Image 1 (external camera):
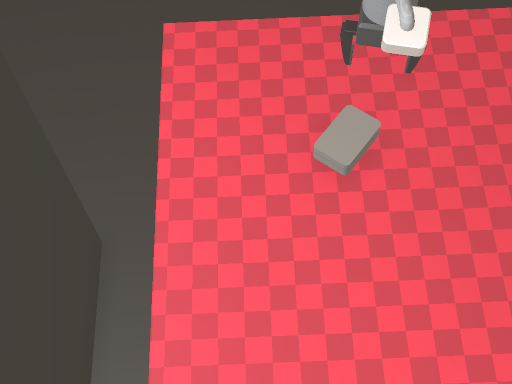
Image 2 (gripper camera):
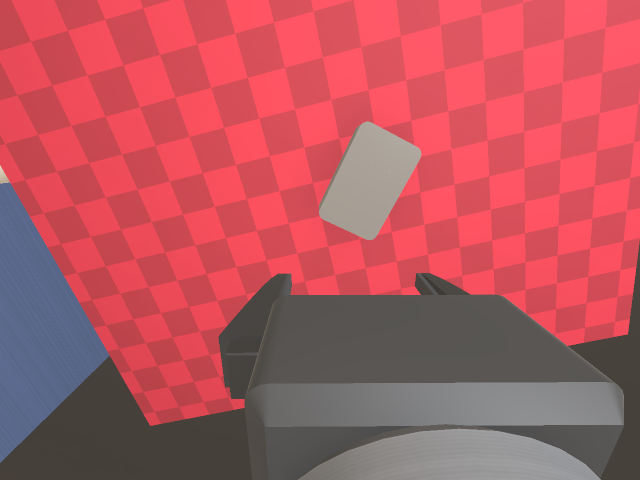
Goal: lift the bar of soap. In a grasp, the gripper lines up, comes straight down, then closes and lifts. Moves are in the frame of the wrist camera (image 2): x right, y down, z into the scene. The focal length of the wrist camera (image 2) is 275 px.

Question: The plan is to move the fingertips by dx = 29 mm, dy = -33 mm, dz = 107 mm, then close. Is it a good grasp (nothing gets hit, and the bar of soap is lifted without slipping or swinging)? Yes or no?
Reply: No
